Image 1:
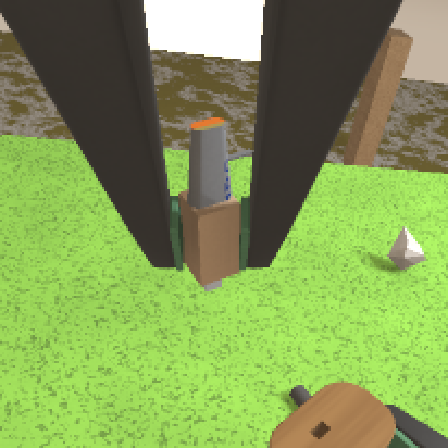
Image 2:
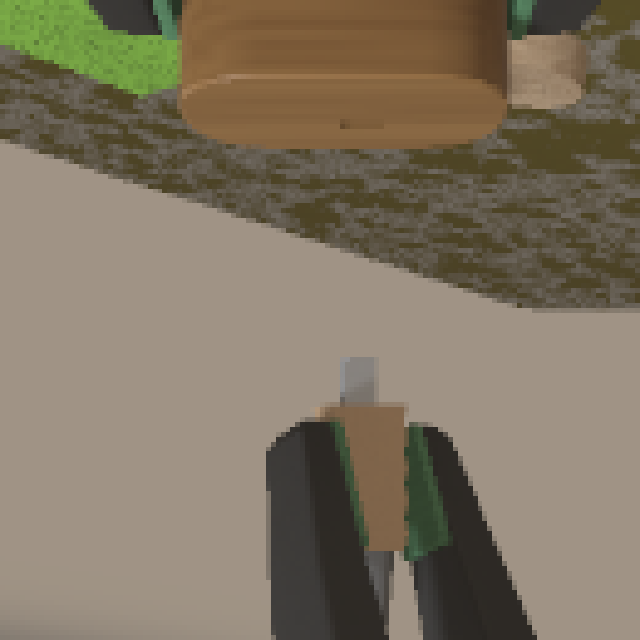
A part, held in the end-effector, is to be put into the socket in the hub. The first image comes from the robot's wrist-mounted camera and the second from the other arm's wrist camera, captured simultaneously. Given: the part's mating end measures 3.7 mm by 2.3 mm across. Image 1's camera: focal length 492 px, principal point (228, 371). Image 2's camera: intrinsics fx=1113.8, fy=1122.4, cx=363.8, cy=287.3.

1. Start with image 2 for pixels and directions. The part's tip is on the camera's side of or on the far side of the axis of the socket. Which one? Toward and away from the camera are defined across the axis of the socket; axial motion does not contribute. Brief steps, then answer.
Image 2: tip at (358, 358), socket at (362, 125)
Image 1: tip at (211, 286), socket at (320, 430)
Let g be the gap along the axis, d the offset away from image 2's camera, and s the offset to the right in image 2
s ≈ -0.3 mm
In image 2 it looks 26.4 mm out along the axis: 0.95 g + 0.32 d = 26.4
In image 1 it looks -30.4 mm across the axis (right is positive): -0.9 d - 0.43 s = -30.4
Solving: g = 16.4 mm, d = 33.9 mm
So: far side
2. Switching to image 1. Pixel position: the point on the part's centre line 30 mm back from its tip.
(208, 150)
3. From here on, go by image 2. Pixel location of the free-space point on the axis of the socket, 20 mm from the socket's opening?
(362, 353)
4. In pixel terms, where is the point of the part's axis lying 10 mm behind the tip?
(358, 446)
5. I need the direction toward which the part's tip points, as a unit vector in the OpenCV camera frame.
[0.00, -0.98, 0.18]
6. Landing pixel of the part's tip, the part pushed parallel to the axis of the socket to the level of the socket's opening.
(359, 218)
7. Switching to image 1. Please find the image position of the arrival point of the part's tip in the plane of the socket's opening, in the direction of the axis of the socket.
(212, 336)
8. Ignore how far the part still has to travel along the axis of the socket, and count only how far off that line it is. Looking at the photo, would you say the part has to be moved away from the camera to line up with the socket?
No
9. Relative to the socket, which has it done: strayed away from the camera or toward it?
away
